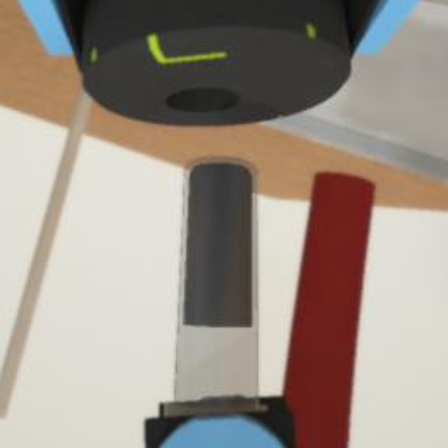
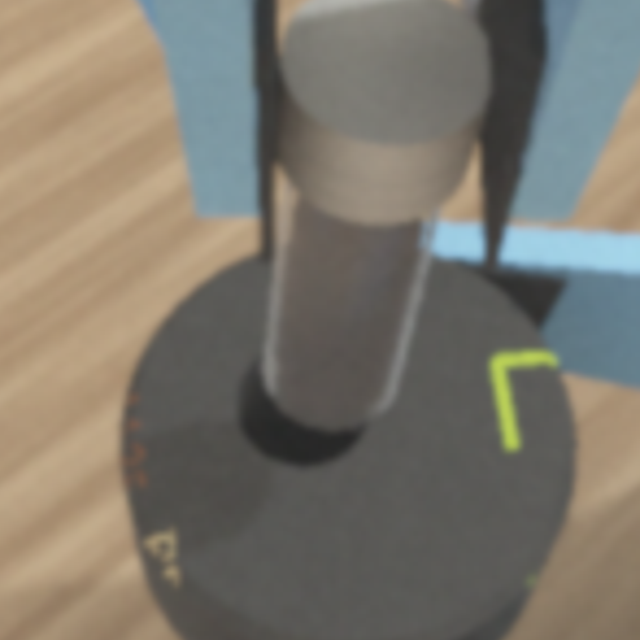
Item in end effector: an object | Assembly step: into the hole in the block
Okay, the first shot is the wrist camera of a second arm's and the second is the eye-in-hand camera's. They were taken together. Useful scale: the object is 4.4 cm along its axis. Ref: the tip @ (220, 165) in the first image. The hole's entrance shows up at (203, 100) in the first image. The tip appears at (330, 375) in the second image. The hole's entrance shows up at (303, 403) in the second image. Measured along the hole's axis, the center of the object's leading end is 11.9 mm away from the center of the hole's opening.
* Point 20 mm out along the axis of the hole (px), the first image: (208, 218)
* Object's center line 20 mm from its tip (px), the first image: (218, 295)
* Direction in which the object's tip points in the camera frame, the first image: [0.03, -0.92, 0.40]
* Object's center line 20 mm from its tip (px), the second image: (352, 252)
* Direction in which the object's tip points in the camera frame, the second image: [-0.09, 0.53, 0.84]
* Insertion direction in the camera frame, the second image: [-0.04, 0.47, 0.88]
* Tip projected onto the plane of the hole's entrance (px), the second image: (326, 428)
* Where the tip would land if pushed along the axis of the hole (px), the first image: (217, 95)
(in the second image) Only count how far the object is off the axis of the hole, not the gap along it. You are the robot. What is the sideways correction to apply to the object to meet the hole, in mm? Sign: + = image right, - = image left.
-2 mm
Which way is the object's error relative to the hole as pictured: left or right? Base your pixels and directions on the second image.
Right
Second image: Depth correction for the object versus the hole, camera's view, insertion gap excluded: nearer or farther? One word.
farther
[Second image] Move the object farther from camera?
Yes
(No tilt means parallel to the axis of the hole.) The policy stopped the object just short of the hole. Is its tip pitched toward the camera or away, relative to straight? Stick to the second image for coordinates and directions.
Its tip is pitched toward the camera.
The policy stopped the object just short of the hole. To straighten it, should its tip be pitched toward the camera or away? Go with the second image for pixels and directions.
Its tip should be pitched away from the camera.
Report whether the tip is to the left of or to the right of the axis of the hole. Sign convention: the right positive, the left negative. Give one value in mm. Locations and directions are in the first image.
2
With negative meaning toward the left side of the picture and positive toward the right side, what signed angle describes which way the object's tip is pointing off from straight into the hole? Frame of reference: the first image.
+4°
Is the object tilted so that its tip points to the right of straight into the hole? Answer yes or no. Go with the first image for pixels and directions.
yes
